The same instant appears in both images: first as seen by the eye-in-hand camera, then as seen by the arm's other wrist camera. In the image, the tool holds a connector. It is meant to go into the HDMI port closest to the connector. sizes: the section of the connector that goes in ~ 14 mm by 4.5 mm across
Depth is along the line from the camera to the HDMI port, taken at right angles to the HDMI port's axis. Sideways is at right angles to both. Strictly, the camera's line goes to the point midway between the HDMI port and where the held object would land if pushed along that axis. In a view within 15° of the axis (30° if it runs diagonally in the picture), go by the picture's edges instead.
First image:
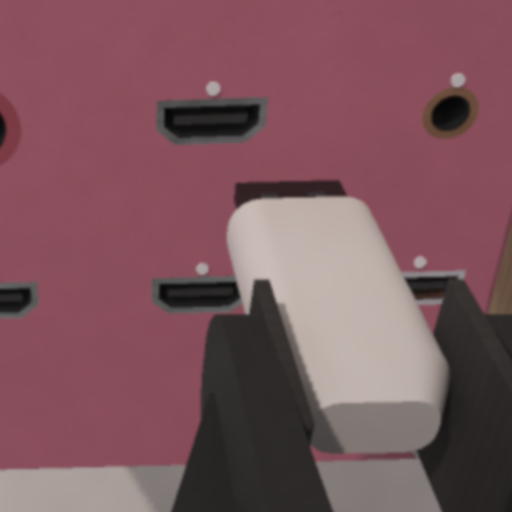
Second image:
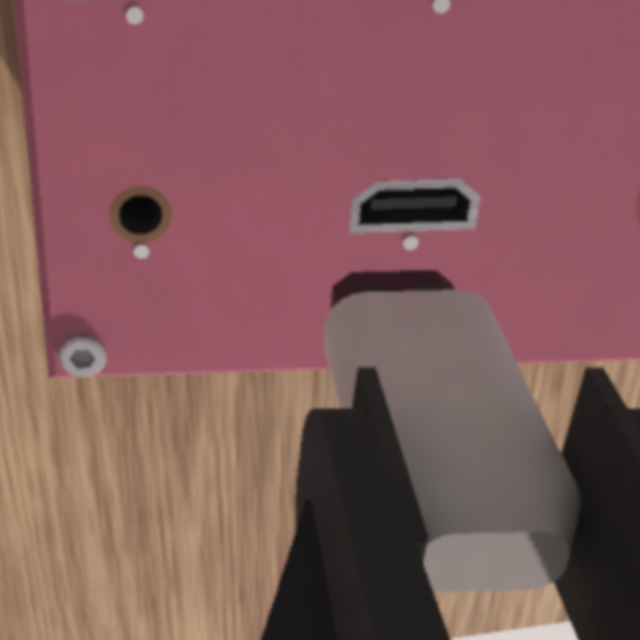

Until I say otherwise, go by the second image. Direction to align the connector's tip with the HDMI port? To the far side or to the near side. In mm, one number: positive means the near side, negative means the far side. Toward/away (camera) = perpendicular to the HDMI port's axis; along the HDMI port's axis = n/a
-4.1

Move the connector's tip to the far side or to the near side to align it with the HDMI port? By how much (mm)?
Far side, 4.1 mm

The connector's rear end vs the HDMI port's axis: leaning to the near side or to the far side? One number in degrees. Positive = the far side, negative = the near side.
-1

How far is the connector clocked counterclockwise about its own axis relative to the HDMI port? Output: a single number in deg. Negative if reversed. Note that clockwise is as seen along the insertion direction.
0

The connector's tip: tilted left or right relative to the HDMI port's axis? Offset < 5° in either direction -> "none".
none
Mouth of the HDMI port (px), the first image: (211, 121)
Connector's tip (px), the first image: (285, 195)
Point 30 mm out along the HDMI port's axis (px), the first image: (240, 215)
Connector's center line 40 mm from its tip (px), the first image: (355, 380)
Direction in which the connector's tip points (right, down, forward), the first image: [0.00, -0.60, 0.80]
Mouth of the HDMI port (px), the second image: (415, 205)
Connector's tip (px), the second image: (391, 286)
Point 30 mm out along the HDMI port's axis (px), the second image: (467, 328)
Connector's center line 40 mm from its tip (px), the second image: (471, 506)
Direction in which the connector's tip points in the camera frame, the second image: [0.00, -0.60, 0.80]
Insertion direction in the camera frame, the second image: [0.00, -0.62, 0.79]
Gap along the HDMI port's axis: 22.4 mm
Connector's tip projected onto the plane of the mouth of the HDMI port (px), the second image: (360, 199)
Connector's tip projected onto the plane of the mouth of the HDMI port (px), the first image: (258, 127)
